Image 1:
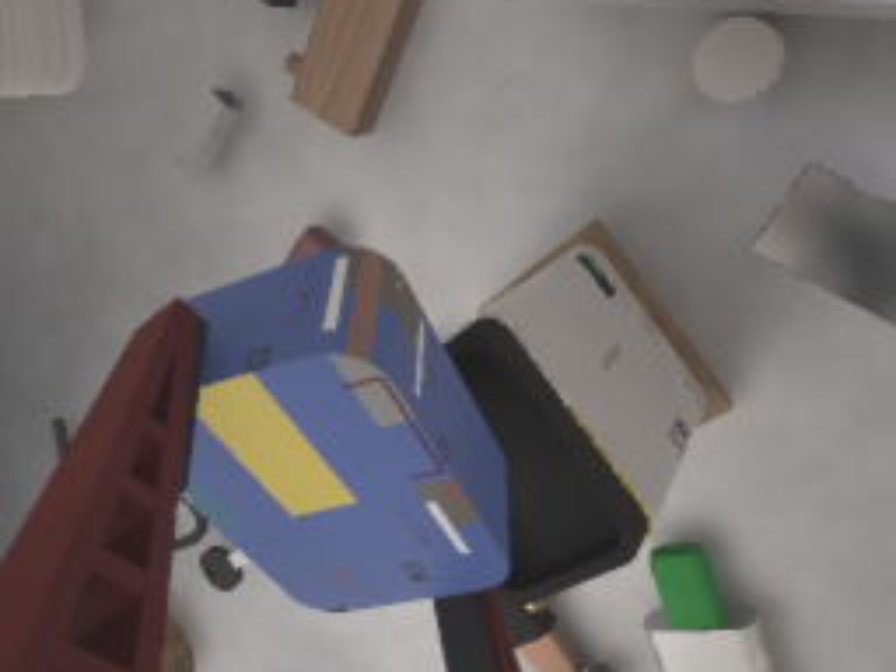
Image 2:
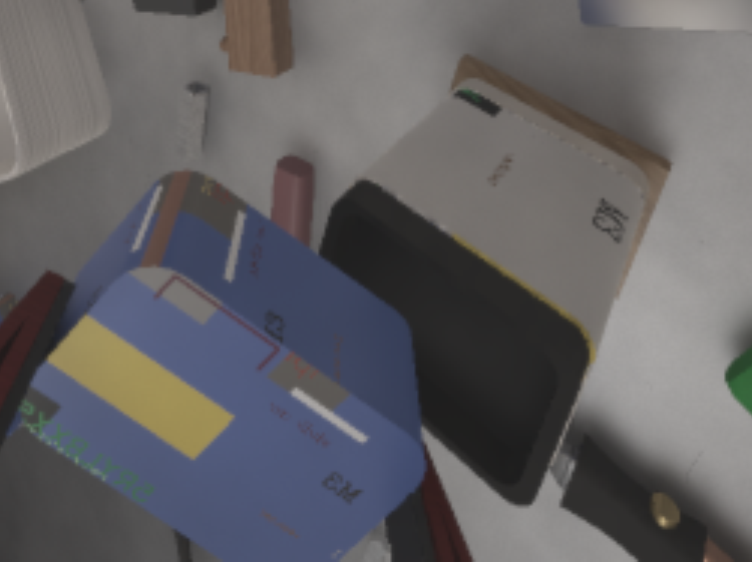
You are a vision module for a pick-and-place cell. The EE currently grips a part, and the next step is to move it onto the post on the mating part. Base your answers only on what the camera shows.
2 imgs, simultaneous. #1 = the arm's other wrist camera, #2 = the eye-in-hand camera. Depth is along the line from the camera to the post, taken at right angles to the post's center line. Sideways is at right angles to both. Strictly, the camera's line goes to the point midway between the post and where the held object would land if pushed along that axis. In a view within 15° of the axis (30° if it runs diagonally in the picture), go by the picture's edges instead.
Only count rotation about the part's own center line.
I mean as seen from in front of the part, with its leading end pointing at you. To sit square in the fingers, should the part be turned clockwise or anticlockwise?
clockwise

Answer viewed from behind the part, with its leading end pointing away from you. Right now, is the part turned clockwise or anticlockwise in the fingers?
clockwise

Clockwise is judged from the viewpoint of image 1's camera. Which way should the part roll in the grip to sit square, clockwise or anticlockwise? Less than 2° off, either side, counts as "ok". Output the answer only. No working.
anticlockwise

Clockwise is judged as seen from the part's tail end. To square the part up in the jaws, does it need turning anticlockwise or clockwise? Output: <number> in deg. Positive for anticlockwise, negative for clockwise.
12
